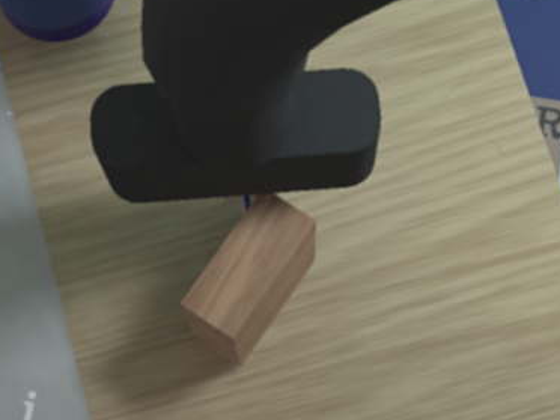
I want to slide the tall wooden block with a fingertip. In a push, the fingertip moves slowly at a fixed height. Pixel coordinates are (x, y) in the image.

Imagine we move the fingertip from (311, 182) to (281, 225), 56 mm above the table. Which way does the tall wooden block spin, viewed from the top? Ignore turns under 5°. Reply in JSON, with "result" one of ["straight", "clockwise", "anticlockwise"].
{"result": "straight"}
